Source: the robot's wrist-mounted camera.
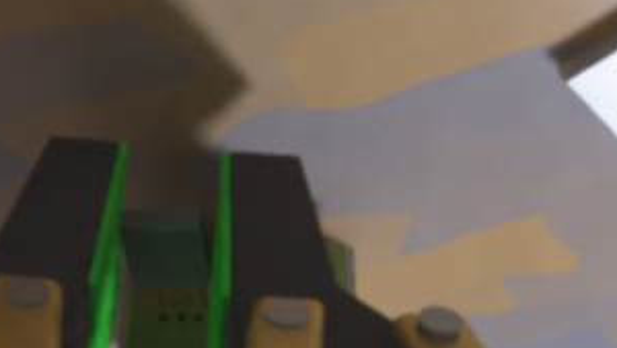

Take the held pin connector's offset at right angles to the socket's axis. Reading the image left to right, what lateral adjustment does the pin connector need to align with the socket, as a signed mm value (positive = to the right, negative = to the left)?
+0.9 mm
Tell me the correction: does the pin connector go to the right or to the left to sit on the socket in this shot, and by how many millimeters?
To the right, 0.9 millimeters
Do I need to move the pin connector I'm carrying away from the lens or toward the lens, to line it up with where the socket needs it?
I need to move it toward the lens.
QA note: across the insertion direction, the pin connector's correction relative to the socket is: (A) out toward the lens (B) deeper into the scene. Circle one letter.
A
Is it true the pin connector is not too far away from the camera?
No
